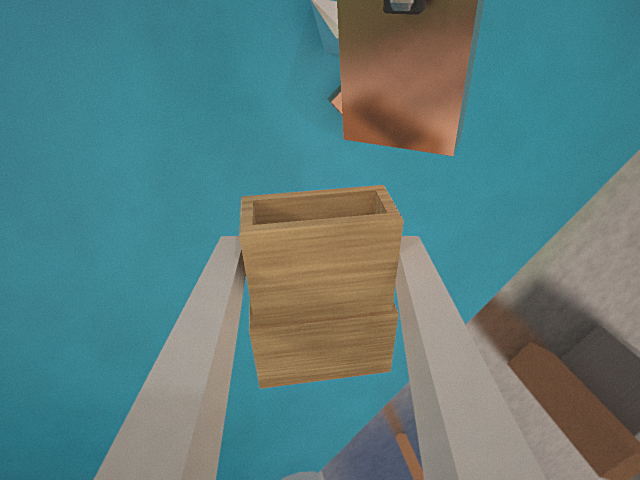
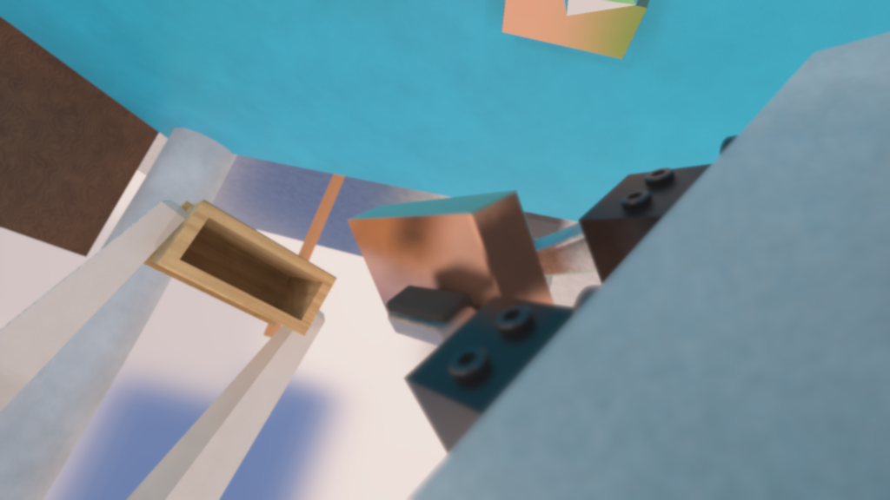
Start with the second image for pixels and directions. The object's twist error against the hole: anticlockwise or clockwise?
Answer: The twist error is clockwise.
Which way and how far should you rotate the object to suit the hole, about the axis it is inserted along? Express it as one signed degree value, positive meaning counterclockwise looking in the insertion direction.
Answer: +34°
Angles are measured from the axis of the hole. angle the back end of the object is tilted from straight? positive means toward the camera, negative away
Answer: +6°
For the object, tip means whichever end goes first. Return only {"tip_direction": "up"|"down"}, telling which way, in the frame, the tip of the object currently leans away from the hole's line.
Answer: {"tip_direction": "up"}
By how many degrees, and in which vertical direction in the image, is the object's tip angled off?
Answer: 3° up
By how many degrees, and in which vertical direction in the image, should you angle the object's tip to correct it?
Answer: 3° down
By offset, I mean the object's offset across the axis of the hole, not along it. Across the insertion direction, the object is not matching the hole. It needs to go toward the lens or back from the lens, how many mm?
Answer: Toward the lens, 30.7 mm.
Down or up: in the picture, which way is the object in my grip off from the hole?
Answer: up
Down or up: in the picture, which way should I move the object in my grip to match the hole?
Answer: down
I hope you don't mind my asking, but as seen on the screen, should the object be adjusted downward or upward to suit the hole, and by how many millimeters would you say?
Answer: Downward, 5.7 mm
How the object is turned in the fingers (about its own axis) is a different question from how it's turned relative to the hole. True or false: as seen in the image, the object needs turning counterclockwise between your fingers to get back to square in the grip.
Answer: True
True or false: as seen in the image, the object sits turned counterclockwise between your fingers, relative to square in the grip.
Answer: False
